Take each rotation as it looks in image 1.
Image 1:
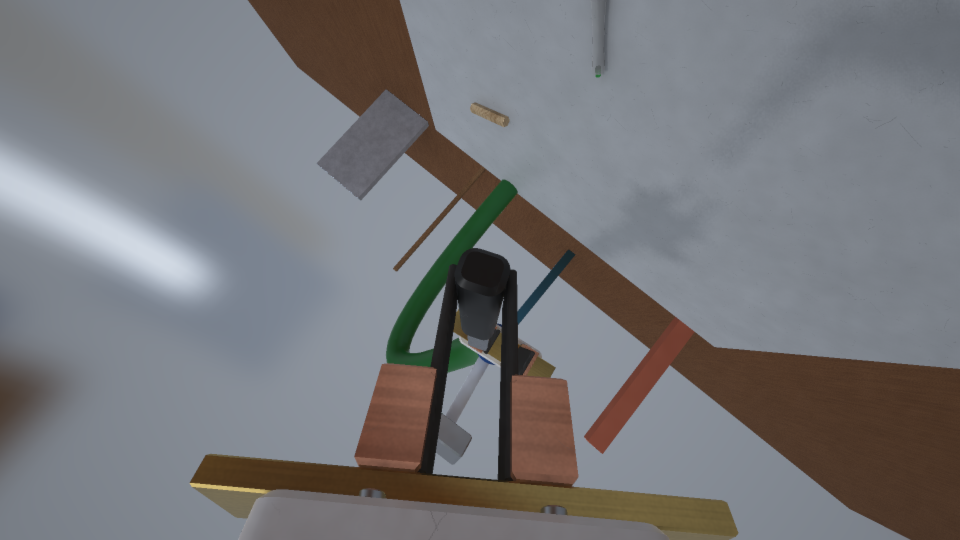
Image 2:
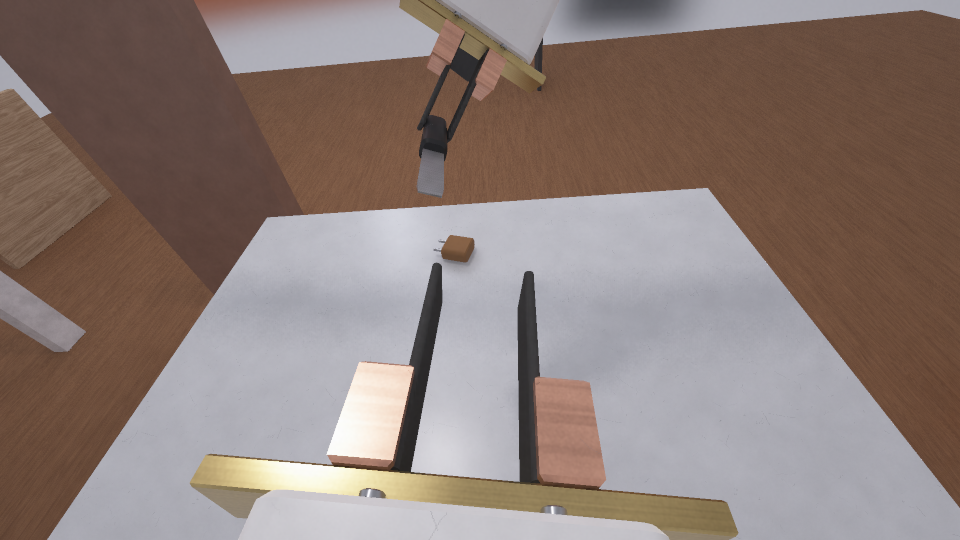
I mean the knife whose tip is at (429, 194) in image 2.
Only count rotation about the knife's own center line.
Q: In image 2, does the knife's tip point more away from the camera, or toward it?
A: Toward
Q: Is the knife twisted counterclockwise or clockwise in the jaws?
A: Clockwise
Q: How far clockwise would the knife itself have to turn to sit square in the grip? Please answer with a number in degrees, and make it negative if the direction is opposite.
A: -14
